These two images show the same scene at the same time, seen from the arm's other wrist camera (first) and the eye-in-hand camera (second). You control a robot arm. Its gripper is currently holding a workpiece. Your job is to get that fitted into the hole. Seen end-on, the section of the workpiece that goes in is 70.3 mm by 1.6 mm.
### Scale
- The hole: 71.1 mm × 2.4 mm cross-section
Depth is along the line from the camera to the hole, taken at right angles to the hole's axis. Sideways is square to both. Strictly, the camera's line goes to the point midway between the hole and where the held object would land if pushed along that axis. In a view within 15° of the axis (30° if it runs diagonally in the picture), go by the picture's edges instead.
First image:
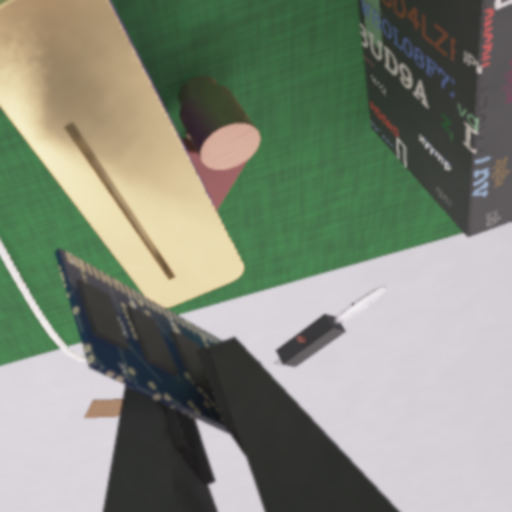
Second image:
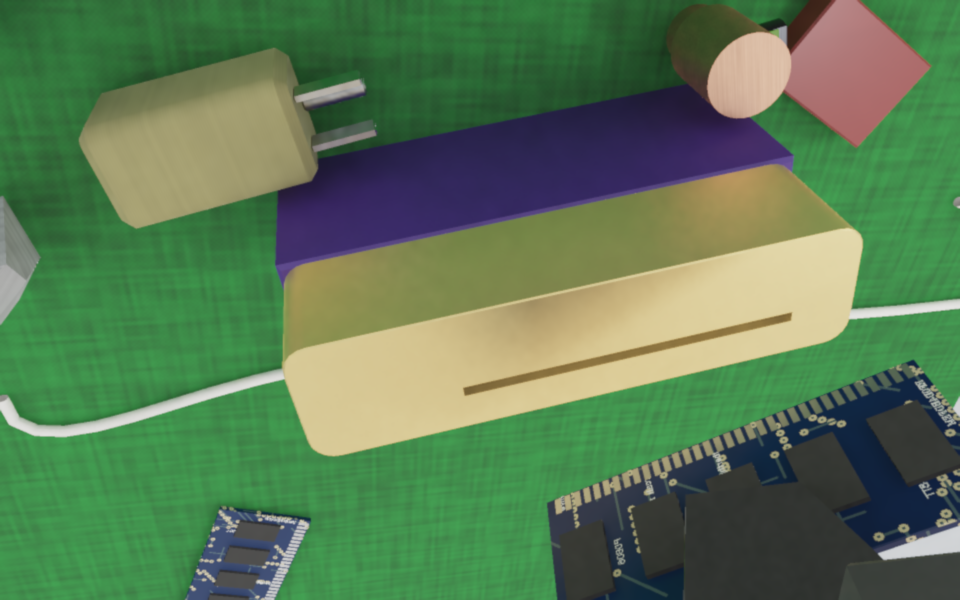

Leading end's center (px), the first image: (167, 311)
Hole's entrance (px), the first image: (127, 212)
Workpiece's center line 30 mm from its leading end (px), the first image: (218, 418)
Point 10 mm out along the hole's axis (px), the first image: (138, 241)
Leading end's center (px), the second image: (721, 437)
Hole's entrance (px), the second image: (630, 353)
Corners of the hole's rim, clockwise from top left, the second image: (465, 386), (789, 312), (788, 321), (467, 395)
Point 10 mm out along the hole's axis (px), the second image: (647, 385)
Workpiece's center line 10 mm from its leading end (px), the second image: (736, 476)
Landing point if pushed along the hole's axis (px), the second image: (667, 347)
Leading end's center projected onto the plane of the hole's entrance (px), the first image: (136, 230)

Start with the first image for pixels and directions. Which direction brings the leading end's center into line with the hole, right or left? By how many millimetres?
Left, 0.6 mm

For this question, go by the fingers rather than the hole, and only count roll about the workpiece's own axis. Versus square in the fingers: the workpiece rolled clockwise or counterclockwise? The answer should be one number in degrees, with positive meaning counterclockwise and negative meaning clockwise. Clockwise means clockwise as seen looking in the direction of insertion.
20.9

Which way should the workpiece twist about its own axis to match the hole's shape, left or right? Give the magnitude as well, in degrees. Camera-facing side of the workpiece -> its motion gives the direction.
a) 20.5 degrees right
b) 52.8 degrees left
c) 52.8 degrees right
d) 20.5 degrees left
a

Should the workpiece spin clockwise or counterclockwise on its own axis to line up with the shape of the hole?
Clockwise

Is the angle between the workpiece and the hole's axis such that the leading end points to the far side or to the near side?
Far side

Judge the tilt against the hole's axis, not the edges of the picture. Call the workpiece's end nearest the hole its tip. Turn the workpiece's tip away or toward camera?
toward

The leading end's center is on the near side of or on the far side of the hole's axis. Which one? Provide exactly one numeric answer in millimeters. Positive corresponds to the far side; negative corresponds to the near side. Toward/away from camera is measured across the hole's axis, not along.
8.0
